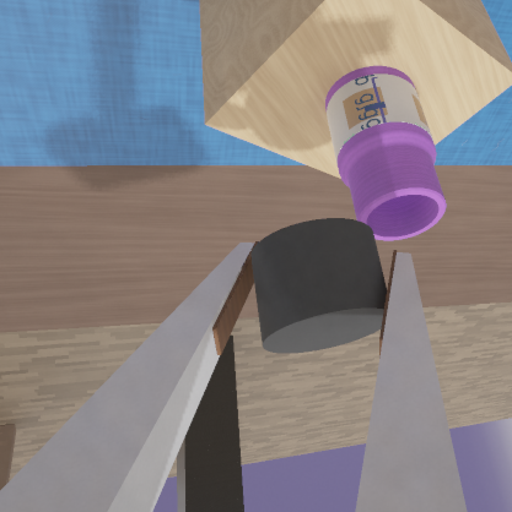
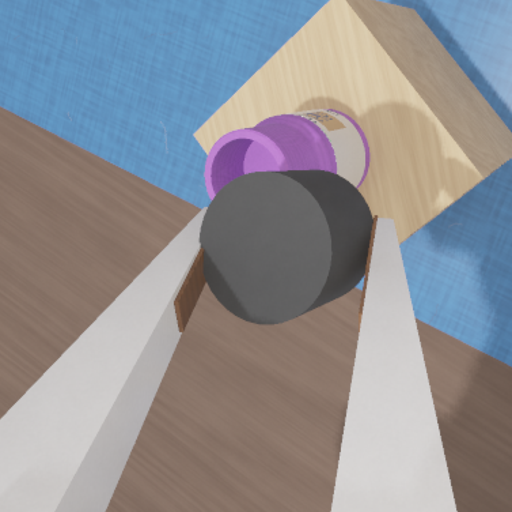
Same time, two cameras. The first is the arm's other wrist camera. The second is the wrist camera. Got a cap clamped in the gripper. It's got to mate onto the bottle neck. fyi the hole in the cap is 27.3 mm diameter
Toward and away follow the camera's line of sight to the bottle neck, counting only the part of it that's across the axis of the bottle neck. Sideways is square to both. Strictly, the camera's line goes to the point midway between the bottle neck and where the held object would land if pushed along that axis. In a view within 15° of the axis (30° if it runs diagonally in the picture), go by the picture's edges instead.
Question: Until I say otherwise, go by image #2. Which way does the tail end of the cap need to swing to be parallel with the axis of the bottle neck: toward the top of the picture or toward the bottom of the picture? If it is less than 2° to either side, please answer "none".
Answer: down
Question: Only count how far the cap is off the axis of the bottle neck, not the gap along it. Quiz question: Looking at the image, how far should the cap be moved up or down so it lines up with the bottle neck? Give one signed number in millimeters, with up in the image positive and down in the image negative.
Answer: +20.0 mm
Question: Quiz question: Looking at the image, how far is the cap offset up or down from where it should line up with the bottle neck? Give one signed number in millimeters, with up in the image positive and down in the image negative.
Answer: -20.0 mm
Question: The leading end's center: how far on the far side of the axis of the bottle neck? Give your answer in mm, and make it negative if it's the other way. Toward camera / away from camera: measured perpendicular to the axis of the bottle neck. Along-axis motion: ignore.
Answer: -19.3
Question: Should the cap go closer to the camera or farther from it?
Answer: Farther
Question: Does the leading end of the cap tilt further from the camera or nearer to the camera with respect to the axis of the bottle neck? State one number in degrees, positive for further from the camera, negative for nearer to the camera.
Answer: 3
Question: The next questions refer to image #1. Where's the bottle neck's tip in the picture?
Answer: (403, 216)
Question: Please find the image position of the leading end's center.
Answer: (313, 245)
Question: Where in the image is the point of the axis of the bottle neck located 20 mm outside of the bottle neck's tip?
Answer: (419, 276)
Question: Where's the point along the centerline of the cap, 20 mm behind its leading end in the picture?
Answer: (327, 318)
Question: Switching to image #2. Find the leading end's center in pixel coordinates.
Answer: (315, 235)
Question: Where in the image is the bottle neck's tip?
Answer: (245, 178)
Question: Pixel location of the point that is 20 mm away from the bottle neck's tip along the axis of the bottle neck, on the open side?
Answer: (197, 192)
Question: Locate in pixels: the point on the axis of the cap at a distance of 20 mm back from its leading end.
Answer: (271, 245)
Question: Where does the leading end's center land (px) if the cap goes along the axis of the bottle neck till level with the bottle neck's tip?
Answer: (332, 226)
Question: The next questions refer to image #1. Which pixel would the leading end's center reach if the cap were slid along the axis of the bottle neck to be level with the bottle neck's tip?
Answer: (309, 217)
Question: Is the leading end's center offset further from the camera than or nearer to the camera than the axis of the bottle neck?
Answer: nearer
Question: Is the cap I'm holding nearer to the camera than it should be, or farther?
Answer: It's nearer than it should be.
